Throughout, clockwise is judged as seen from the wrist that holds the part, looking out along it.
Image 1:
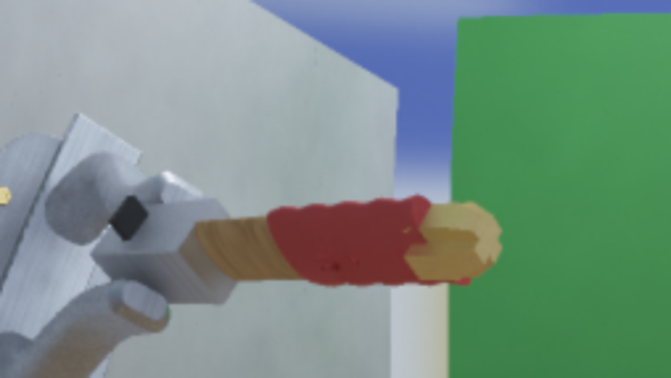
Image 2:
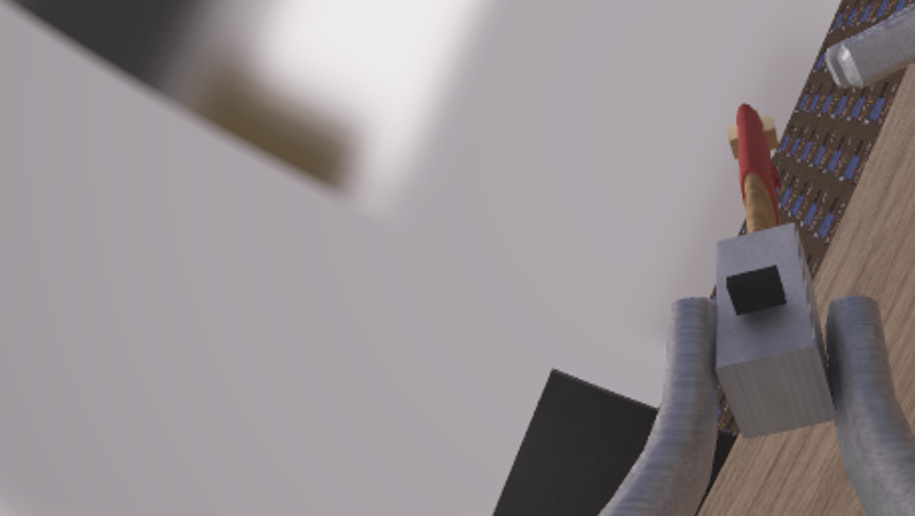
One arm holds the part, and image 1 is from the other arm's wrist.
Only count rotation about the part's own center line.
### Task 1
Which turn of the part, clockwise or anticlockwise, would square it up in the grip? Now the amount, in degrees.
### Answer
16 degrees clockwise

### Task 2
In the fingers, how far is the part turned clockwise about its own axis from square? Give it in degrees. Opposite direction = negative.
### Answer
-16
